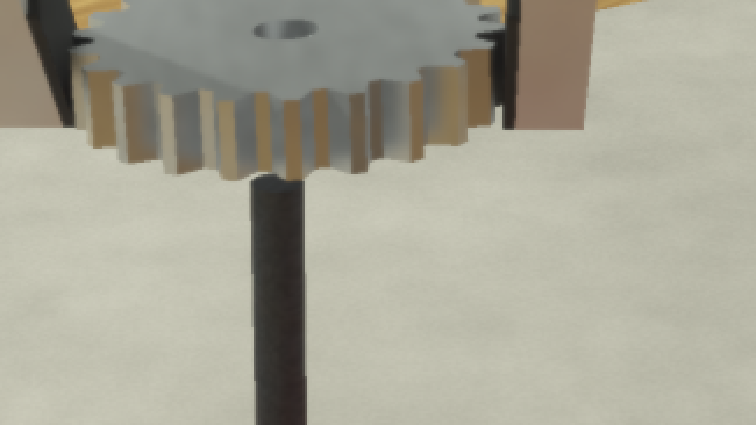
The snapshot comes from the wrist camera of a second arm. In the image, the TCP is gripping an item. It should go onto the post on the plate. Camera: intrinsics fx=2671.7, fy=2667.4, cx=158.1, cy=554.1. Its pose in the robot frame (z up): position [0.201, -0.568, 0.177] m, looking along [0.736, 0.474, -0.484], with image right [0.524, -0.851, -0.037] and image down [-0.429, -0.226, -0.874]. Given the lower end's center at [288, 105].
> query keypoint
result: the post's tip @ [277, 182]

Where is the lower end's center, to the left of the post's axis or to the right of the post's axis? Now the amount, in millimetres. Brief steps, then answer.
Lower end at [288, 105], post at [277, 182]
Gap along the axis ≈ 9.0 mm
Pushed straight on, it lands at [289, 186]
Its miss has a component of 12.9 px right
Scale that way ≈ 9.47 px/mm
Offset = 12.9 / 9.47 = 1.4 mm
So: right, 1.4 mm
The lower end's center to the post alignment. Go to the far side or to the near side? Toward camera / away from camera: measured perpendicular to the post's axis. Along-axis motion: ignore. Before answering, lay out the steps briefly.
Lower end at [288, 105], post at [277, 182]
Gap along the axis ≈ 9.0 mm
Pushed straight on, it lands at [289, 186]
Its miss has a component of 4.0 px to the near side
Scale that way ≈ 3.43 px/mm
Offset = 4.0 / 3.43 = 1.2 mm
So: far side
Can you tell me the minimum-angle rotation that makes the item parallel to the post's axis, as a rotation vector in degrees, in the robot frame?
[2, 0, 0]
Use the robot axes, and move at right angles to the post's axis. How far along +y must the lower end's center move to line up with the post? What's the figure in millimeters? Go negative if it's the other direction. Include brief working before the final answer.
Move right ≈ -1.4 mm, along [0.49, -0.87, 0.00]
Move to the far side ≈ 1.2 mm, along [0.87, 0.49, 0.00]
y: -1.4 × -0.87 + 1.2 × 0.49 = 1.8 mm
So: 1.8
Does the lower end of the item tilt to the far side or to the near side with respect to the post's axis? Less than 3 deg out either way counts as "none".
none
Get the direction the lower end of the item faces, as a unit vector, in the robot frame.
[0.00, -0.03, -1.00]
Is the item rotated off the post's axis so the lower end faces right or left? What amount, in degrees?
right, 2 deg
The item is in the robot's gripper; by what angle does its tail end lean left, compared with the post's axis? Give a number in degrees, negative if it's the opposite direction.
2
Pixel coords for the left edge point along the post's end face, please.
[249, 183]
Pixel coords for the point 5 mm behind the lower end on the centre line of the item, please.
[286, 58]
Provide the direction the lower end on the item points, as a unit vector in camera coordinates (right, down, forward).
[0.06, 0.88, 0.47]
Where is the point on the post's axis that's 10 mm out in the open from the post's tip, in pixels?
[275, 92]
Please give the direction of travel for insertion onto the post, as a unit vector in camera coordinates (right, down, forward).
[0.04, 0.87, 0.48]
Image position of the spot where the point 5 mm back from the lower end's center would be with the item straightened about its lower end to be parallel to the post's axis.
[288, 58]
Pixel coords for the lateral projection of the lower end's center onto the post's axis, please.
[275, 101]
